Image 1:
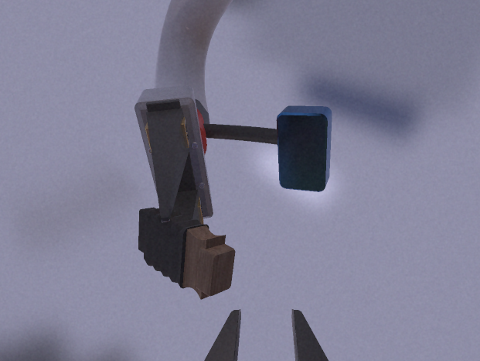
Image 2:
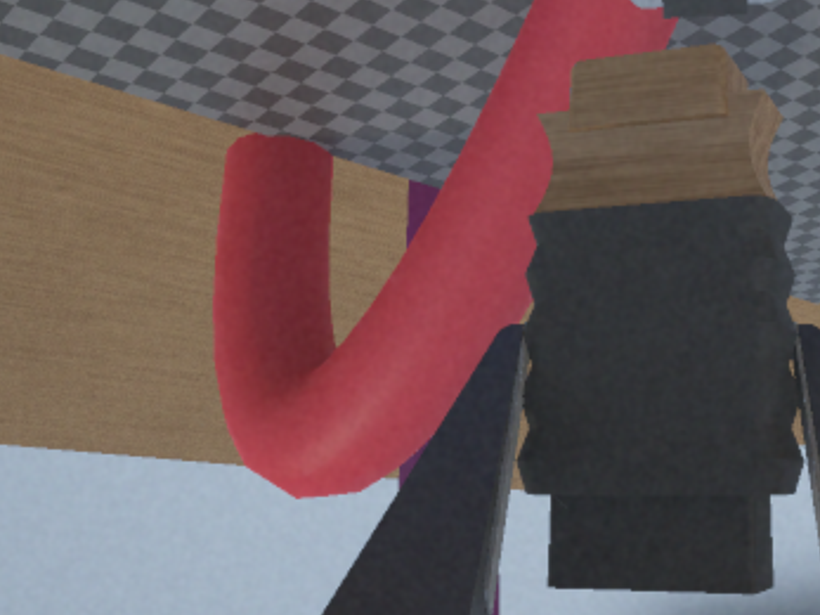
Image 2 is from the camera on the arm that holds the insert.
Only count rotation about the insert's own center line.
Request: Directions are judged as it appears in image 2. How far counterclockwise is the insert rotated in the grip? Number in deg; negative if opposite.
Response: 18

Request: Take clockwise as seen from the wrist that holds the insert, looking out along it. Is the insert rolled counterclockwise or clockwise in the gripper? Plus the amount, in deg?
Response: Counterclockwise, 18 deg

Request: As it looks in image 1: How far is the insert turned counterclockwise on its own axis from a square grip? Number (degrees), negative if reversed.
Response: -18
